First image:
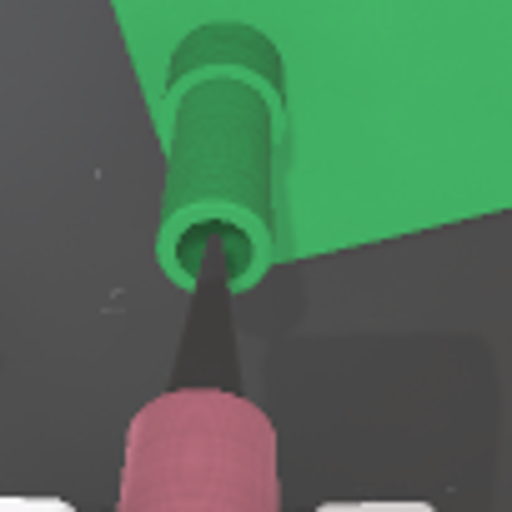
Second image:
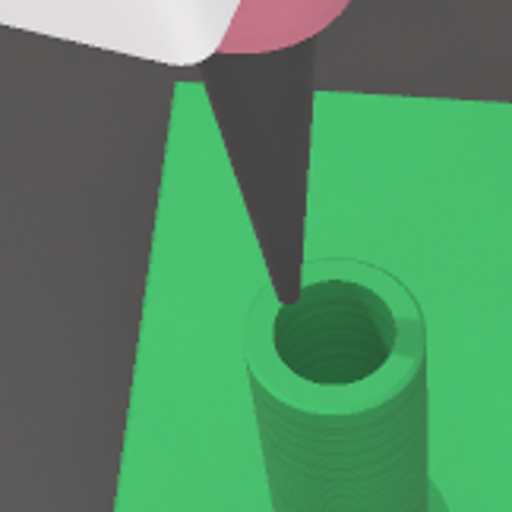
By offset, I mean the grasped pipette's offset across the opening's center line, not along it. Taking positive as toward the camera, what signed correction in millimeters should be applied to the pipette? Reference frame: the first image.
-3.4 mm

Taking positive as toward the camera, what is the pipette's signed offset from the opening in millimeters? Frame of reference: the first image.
+3.4 mm
